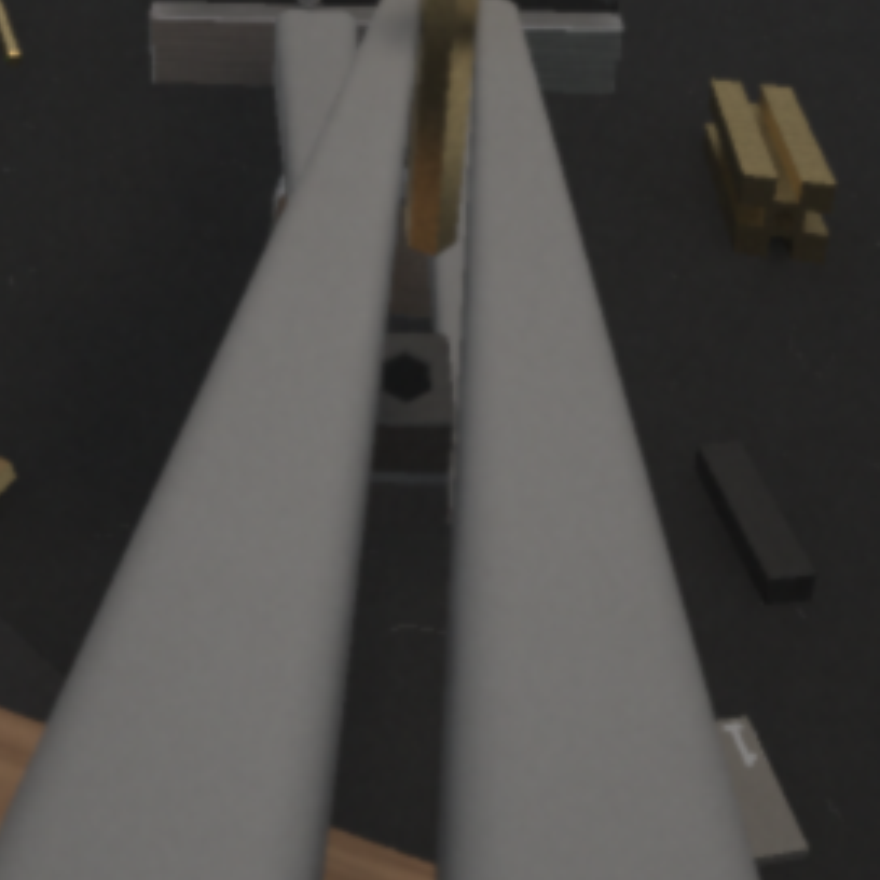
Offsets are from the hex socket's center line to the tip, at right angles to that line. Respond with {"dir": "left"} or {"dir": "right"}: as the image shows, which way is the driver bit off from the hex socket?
{"dir": "right"}
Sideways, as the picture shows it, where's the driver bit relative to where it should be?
Too far right
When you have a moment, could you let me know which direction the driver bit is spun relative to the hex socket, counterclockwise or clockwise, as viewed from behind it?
Counterclockwise
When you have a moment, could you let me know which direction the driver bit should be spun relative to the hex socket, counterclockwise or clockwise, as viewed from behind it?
Clockwise
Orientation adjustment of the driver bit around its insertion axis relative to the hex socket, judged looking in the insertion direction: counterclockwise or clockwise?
clockwise
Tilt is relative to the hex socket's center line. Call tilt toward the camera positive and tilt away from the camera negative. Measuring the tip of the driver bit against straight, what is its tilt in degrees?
-2°
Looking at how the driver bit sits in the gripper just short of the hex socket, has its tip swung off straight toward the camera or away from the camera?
Its tip has swung 2° away from the camera.
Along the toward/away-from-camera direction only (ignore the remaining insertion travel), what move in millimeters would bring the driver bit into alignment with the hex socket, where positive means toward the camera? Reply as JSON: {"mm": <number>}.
{"mm": 1.9}
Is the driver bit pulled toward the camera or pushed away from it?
pushed
